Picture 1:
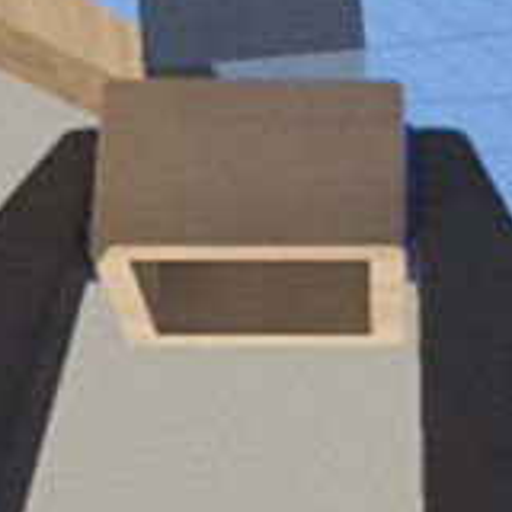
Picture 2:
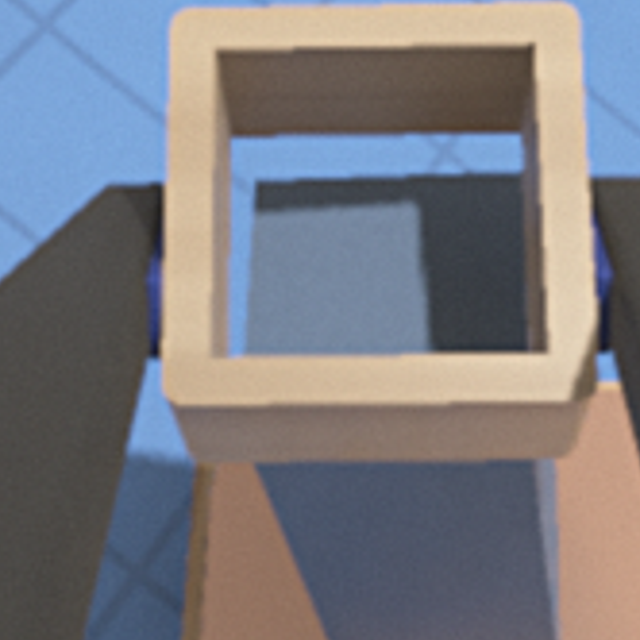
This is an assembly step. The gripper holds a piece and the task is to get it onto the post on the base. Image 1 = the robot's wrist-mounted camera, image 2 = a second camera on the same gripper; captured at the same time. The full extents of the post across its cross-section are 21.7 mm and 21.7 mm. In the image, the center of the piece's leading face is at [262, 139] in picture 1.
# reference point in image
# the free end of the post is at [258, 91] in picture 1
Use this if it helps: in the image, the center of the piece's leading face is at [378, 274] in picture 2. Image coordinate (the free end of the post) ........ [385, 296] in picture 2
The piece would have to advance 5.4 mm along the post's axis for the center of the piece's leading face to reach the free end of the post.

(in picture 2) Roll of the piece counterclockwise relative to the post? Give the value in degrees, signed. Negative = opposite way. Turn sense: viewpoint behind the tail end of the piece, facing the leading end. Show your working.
Across its leading end, its midline runs from [188, 276] to [568, 271]
Matched to the post, that would run from [188, 271] to [569, 277]
So it's rolled about 2° counterclockwise
So: 2

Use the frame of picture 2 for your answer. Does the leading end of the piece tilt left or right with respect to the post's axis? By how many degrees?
4° left

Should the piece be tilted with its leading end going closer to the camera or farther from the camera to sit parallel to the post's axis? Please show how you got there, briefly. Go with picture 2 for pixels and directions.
Leading end at [378, 274]
10 mm back along its center line: [377, 230]
If it were straight, that would be at [362, 208]
The difference has a component of 23.1 px closer to the camera
At about 12.3 px/mm, that's 23.1 / 12.3 = 1.9 mm
Its tail end leans asin(1.9 / 10) = 11° that way, so its leading end points farther from the camera
So: closer
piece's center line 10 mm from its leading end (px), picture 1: [259, 232]
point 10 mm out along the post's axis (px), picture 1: [267, 186]
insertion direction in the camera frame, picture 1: [-0.10, -0.96, 0.27]
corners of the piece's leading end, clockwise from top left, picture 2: [191, 101], [559, 95], [578, 459], [184, 463]
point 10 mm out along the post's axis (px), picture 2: [370, 234]
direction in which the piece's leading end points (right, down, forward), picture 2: [0.04, 0.37, 0.93]
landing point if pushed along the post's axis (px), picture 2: [385, 306]
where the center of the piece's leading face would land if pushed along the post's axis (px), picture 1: [258, 89]
